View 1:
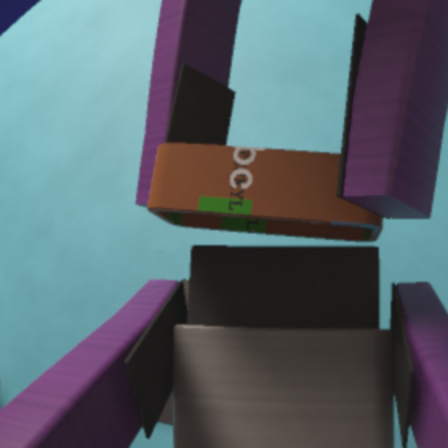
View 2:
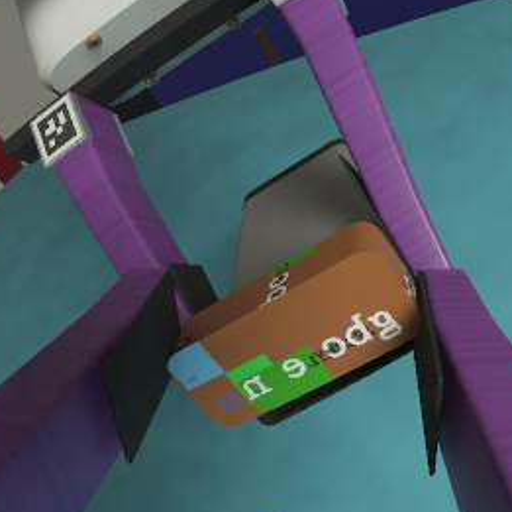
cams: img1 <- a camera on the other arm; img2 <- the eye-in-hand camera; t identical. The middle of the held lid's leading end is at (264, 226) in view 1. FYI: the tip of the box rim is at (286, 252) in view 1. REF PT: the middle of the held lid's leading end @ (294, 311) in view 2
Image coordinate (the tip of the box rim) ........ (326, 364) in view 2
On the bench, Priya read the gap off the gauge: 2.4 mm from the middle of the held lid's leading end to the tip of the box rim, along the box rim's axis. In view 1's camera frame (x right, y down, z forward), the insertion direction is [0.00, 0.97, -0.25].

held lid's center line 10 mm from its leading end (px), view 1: (270, 182)
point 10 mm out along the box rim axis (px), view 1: (287, 213)
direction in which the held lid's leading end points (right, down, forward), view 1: [-0.08, 0.98, -0.21]
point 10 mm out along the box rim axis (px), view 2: (329, 391)
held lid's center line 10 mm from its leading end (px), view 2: (291, 337)
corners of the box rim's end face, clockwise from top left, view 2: (224, 383), (394, 288), (429, 341), (266, 428)
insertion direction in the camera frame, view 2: [-0.10, -0.32, 0.94]
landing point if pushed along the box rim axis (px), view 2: (294, 305)
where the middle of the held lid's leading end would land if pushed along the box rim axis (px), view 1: (264, 237)

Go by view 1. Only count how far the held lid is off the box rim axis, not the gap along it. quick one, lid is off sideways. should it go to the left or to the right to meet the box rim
to the right

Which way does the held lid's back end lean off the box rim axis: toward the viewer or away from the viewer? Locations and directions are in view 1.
toward

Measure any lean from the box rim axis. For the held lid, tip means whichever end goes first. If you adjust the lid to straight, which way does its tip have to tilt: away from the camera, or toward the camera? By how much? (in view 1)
Toward the camera, 3 degrees

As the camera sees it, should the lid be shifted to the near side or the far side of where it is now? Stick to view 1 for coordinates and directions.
the far side

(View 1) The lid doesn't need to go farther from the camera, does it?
Yes, it does.

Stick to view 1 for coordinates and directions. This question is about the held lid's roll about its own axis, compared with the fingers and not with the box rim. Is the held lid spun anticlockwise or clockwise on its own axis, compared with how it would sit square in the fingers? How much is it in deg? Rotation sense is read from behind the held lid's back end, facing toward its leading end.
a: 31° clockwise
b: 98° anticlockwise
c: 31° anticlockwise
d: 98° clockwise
c

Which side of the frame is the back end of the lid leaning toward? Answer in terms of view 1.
Right
